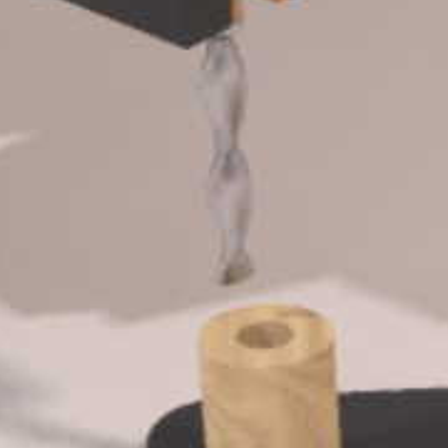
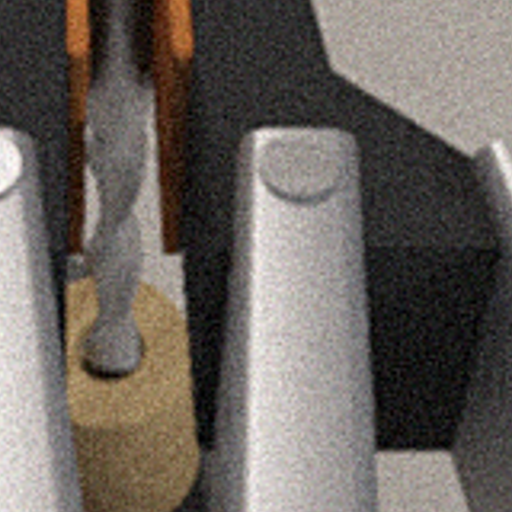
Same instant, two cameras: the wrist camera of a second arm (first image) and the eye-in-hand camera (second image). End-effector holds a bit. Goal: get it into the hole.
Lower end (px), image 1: [234, 277]
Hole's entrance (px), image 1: [265, 335]
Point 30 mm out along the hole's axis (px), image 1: [247, 95]
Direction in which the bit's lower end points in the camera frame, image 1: [-0.04, 0.78, 0.63]
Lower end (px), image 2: [109, 357]
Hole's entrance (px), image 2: [109, 348]
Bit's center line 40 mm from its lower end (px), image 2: [118, 54]
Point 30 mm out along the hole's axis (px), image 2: [85, 176]
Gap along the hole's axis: 6.4 mm
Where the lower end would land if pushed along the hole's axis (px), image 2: [114, 389]
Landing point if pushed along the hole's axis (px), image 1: [238, 325]

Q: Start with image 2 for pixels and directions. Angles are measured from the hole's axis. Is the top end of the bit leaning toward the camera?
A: No

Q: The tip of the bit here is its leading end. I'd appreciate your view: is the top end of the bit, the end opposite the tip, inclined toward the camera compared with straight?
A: No

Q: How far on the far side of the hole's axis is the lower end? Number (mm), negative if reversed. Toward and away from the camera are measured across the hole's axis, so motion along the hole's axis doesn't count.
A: -4.2

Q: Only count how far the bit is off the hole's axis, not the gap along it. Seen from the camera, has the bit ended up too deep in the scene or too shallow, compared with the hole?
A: Too shallow

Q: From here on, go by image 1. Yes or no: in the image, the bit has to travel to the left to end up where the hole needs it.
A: No

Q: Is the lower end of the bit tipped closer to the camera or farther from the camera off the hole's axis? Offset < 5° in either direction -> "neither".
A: Farther
